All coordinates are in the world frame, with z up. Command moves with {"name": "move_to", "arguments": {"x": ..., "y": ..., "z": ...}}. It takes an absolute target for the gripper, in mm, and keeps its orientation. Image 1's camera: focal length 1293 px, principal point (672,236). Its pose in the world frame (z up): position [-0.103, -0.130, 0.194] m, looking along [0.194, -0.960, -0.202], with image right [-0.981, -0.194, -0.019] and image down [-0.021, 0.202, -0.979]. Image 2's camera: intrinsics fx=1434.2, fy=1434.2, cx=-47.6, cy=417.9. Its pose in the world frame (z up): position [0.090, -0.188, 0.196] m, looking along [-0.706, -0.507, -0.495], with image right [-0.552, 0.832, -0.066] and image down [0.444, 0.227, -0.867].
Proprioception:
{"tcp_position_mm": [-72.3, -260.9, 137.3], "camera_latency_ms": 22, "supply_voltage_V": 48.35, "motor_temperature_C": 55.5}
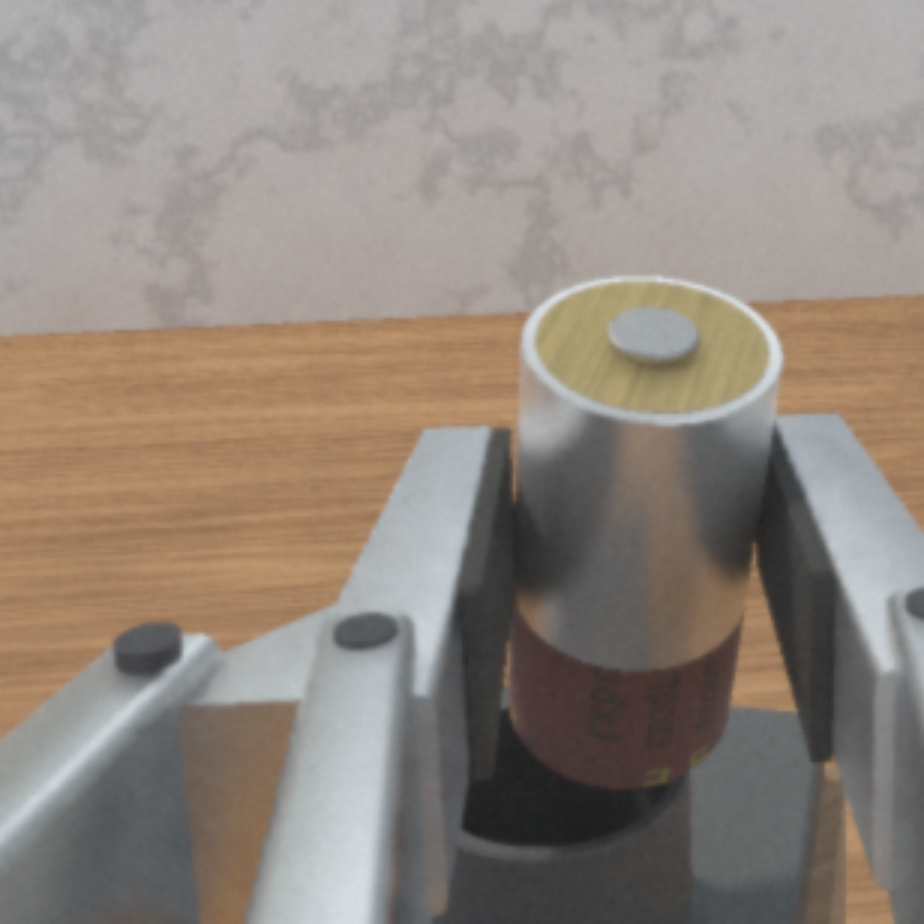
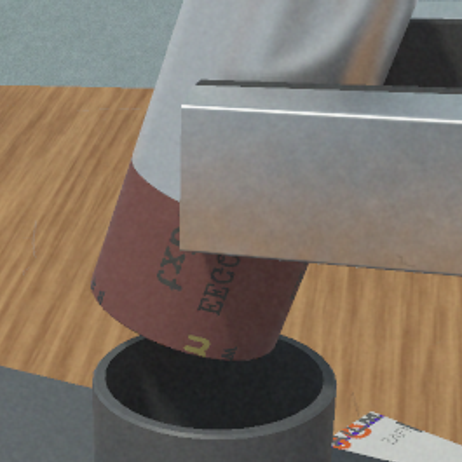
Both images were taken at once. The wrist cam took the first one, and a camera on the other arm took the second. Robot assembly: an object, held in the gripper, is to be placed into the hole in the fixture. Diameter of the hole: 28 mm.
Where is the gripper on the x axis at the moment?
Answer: -72.3
